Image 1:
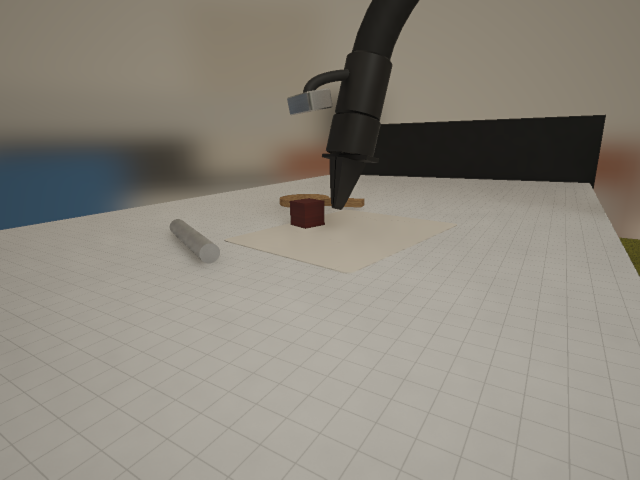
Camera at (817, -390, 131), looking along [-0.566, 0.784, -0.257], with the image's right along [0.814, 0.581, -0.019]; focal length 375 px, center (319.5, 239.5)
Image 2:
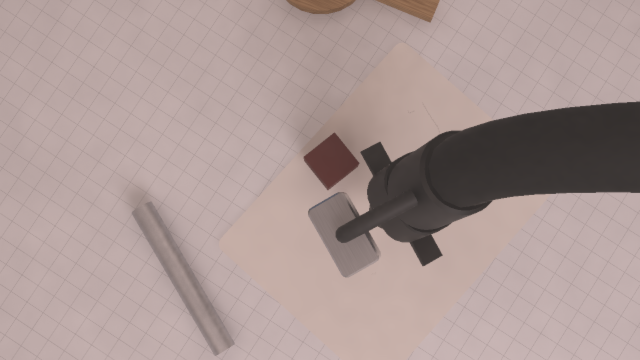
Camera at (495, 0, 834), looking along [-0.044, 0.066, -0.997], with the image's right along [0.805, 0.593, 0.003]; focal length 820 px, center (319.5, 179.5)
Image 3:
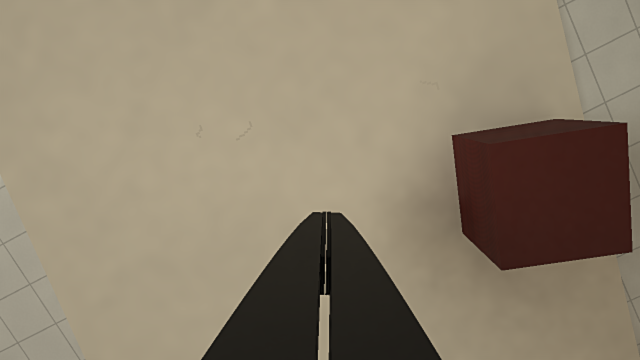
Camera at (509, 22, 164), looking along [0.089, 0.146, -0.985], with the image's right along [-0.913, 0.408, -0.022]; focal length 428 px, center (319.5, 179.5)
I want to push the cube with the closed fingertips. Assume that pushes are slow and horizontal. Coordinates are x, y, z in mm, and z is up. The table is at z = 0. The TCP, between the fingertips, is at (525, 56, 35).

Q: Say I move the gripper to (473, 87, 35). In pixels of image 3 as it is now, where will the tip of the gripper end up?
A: (520, 249)

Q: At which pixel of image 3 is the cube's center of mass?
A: (531, 186)

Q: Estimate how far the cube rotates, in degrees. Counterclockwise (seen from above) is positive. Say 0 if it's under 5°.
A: 20
